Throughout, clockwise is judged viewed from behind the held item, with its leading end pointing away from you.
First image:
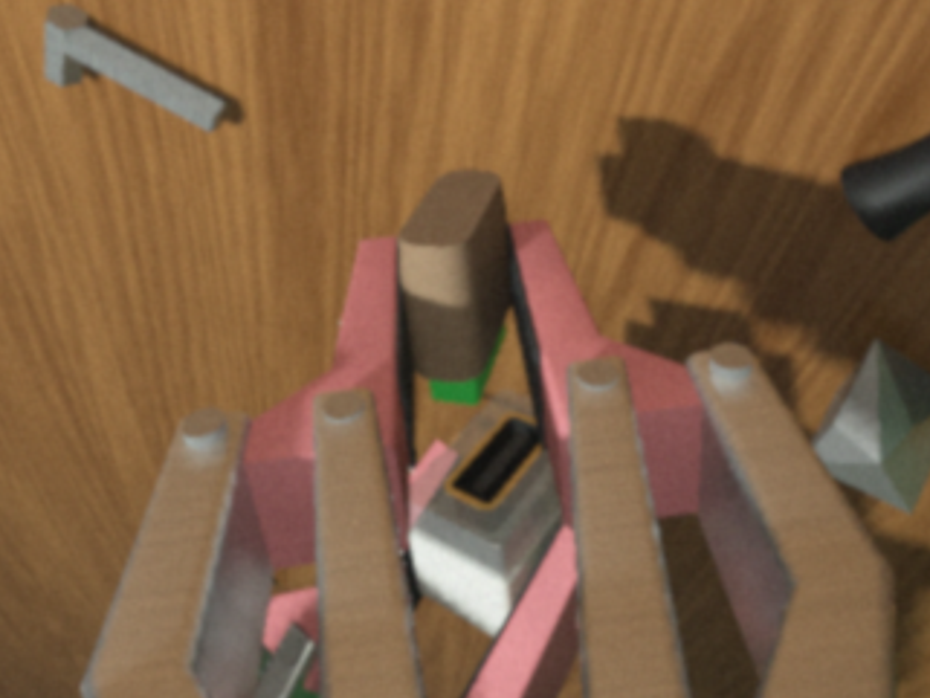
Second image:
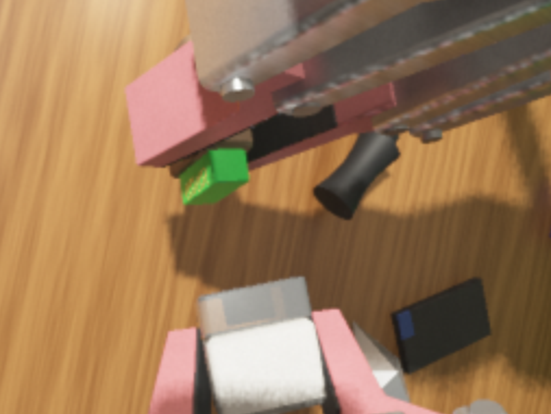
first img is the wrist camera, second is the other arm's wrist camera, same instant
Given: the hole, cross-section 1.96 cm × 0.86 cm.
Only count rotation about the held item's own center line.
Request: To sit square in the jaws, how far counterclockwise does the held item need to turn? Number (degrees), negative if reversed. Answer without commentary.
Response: 20
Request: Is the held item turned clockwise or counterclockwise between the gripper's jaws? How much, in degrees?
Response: Clockwise, 20 deg
